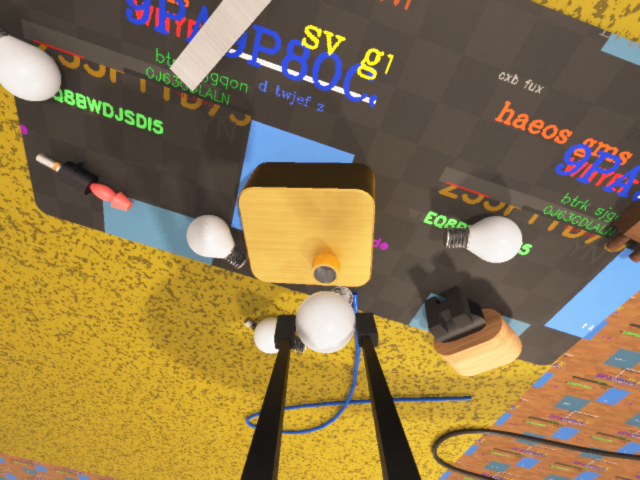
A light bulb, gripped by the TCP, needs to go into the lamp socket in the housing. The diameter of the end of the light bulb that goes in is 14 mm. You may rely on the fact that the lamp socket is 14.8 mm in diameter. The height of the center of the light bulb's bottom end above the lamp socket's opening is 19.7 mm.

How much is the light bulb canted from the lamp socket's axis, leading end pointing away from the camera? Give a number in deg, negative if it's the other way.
19
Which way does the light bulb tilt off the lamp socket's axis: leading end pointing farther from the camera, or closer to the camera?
farther
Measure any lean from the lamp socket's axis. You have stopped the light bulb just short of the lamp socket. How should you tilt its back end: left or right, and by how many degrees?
Right, 14°
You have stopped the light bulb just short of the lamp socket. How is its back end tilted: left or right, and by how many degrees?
Left, 14°
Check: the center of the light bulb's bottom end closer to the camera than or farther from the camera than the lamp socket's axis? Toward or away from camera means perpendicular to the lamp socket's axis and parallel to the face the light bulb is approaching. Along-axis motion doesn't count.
closer
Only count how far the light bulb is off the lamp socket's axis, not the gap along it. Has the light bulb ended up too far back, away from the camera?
No
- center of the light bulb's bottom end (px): (342,296)
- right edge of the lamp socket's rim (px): (336,276)
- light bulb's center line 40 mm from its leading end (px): (320,329)
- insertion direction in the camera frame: [0.12, -0.58, 0.81]
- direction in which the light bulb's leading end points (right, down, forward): [0.32, -0.25, 0.91]
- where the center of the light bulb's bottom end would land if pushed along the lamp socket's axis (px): (344,274)
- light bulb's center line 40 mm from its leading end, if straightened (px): (336,353)
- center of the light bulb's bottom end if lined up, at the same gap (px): (321,296)
